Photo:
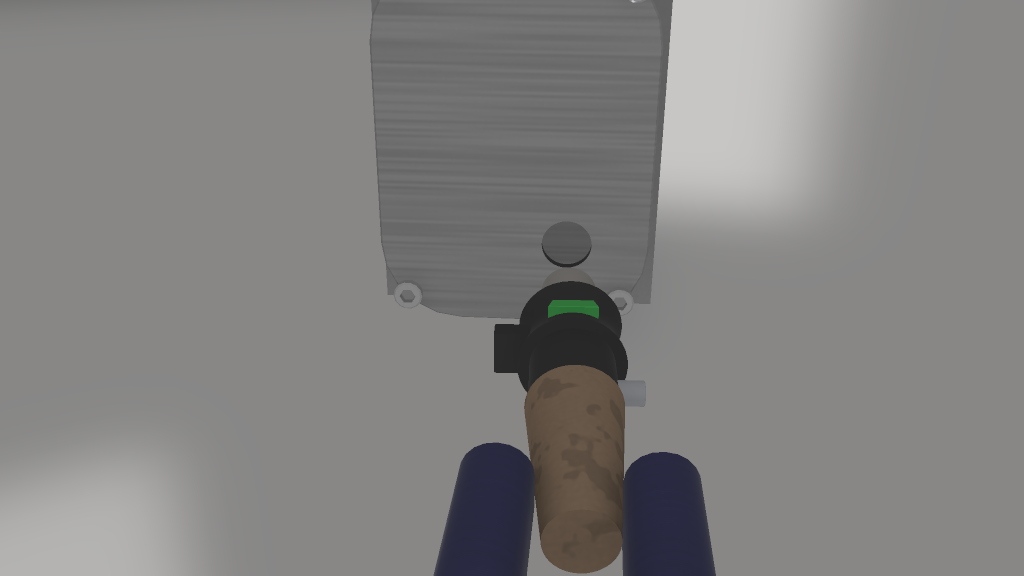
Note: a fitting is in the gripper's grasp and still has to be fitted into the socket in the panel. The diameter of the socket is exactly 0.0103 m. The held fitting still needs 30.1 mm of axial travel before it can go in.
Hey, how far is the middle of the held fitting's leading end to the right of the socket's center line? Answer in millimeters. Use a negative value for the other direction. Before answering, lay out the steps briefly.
Tip at (568, 291), socket at (566, 244)
Gap along the axis ≈ 30.1 mm
Pushed straight in, it lands at (571, 229)
Its miss has a component of 3.8 px right
Scale that way ≈ 4.88 px/mm
Offset = 3.8 / 4.88 = 0.8 mm
So: 0.8

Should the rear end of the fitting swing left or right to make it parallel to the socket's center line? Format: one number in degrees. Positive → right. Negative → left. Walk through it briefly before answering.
Tip at (568, 291)
50 mm back along its center line: (577, 463)
If it were straight, that would be at (561, 456)
The difference has a component of 15.9 px right
At about 7.88 px/mm, that's 15.9 / 7.88 = 2.0 mm
Its rear end leans asin(2.0 / 50) = 2° that way, so its tip points left
So: -2

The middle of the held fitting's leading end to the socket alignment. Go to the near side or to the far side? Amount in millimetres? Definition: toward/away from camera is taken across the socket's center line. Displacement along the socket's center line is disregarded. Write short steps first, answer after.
Tip at (568, 291), socket at (566, 244)
Gap along the axis ≈ 30.1 mm
Pushed straight in, it lands at (571, 229)
Its miss has a component of 15.6 px to the near side
Scale that way ≈ 4.53 px/mm
Offset = 15.6 / 4.53 = 3.4 mm
So: 3.4 mm to the far side

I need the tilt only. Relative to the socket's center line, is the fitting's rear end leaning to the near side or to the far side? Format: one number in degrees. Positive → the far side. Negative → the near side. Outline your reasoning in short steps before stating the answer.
If it were straight, the fitting would be seen about 25° from end-on
It's seen about 26° from end-on
Its rear end leans 26 - 25 = 1° to the far side, so its tip points to the near side
So: 1
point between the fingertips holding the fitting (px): (578, 484)
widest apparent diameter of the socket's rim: 50 px
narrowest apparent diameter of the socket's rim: 46 px
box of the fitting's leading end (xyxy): [542, 267, 594, 313]
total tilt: 3°
